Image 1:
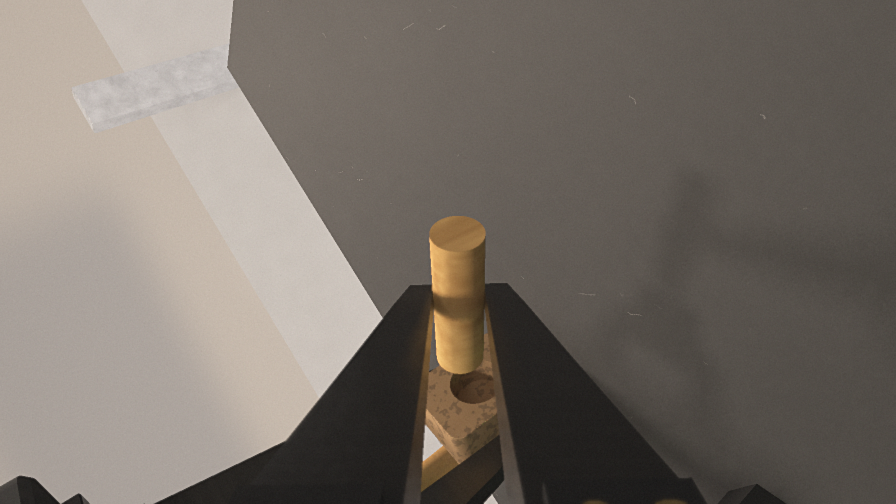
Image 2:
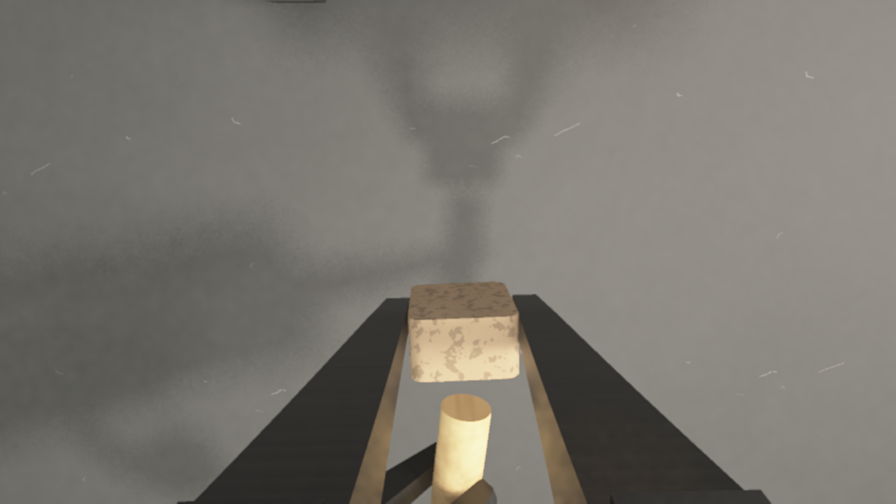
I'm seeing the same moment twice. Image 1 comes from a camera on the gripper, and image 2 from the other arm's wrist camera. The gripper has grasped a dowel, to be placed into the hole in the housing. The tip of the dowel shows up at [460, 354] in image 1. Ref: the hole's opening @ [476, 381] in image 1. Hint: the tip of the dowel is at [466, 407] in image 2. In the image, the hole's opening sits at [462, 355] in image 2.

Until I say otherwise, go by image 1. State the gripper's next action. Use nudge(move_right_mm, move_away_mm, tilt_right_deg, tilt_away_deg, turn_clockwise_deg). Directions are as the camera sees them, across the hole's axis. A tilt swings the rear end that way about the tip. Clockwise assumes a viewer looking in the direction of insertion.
nudge(2.5, 0.5, -10, 4, 0)
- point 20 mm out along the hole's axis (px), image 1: [464, 338]
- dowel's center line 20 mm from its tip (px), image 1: [459, 308]
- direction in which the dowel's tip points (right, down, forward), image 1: [0.03, 0.75, 0.66]
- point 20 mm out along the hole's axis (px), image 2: [464, 422]
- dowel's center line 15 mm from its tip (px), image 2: [460, 453]
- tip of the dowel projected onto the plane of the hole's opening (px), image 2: [464, 358]
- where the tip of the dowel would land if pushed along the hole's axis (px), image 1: [469, 384]

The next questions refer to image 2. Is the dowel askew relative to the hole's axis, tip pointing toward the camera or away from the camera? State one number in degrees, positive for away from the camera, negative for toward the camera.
-7

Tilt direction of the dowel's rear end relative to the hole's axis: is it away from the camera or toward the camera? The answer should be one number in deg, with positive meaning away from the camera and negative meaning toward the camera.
+7

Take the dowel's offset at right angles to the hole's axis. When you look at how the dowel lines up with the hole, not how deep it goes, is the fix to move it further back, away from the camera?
Yes

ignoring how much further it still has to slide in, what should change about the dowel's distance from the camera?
make it farther
